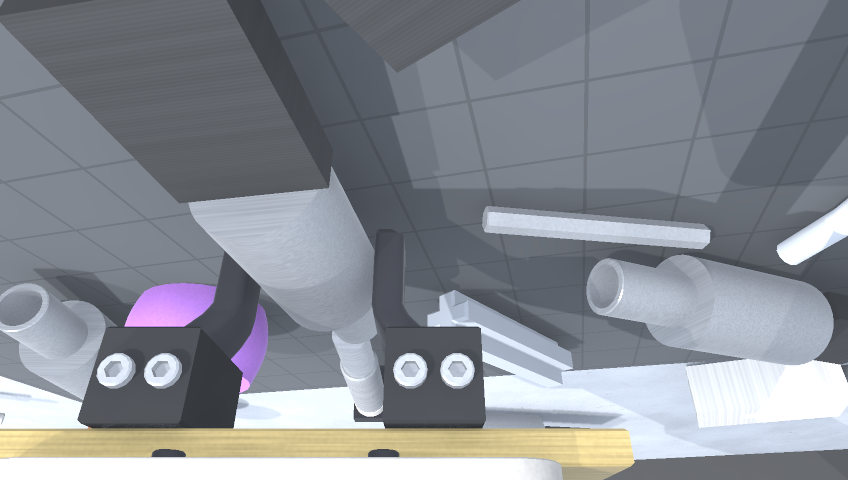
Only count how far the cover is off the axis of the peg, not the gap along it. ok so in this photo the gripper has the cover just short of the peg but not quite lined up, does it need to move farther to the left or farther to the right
farther to the left
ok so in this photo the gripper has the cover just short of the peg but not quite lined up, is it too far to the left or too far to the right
too far to the right
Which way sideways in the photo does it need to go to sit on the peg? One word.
left
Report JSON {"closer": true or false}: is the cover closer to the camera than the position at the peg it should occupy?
{"closer": true}
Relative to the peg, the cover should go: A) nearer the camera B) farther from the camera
B
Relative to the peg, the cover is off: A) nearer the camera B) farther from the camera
A
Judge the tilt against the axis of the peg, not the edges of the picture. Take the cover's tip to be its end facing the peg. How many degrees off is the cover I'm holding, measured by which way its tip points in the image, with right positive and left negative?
9°
